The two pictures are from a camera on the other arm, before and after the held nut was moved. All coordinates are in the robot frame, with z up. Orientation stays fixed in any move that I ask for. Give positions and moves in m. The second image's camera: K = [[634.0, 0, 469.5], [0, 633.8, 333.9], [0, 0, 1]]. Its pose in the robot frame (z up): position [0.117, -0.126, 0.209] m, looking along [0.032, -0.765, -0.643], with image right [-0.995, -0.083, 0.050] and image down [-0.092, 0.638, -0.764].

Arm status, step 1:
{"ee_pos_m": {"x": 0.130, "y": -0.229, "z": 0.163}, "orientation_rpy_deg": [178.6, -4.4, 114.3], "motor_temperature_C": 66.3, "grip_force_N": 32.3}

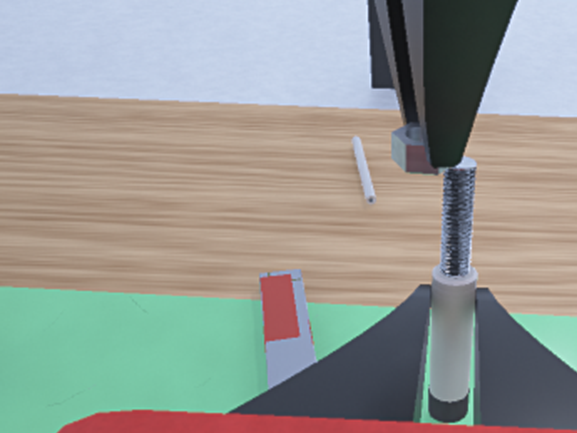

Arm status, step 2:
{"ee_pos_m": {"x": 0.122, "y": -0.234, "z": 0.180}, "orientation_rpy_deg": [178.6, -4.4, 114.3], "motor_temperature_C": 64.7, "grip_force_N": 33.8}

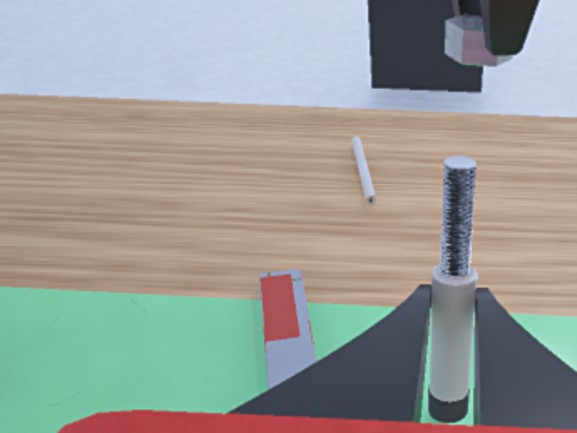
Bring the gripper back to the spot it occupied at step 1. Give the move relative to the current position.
{"x": 0.008, "y": 0.005, "z": -0.017}
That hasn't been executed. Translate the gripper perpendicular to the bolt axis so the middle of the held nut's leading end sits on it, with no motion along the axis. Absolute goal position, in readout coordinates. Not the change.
{"x": 0.124, "y": -0.233, "z": 0.180}
